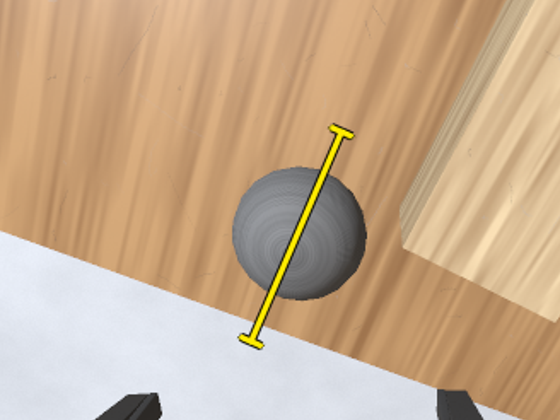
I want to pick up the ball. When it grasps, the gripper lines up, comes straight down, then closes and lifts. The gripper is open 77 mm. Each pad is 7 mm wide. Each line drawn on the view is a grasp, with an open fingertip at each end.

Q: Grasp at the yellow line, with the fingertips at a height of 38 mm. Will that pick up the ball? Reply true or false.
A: false
